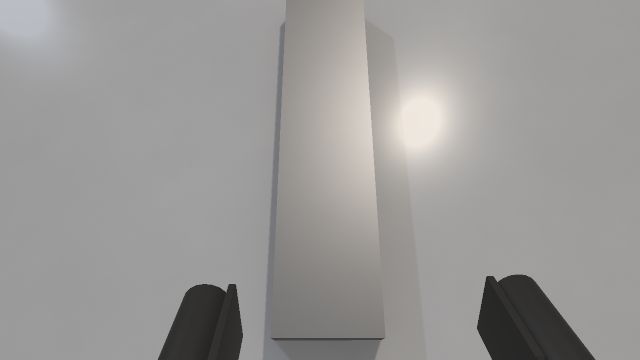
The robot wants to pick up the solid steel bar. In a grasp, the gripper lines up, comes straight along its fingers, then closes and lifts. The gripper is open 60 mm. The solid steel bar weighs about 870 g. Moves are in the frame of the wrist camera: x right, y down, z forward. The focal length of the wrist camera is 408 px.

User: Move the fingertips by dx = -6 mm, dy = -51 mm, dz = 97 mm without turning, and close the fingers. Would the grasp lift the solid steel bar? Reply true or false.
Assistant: true

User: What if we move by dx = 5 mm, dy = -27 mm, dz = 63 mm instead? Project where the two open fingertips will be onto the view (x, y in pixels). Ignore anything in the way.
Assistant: (283, 192) and (431, 188)

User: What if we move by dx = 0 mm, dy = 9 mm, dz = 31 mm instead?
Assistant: (258, 306) and (443, 300)

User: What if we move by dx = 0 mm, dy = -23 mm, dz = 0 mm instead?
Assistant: (240, 218) and (480, 211)

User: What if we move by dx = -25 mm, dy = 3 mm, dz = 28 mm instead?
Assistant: (178, 291) and (367, 286)

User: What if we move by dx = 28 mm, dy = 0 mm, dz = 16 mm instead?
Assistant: (349, 292) and (557, 285)
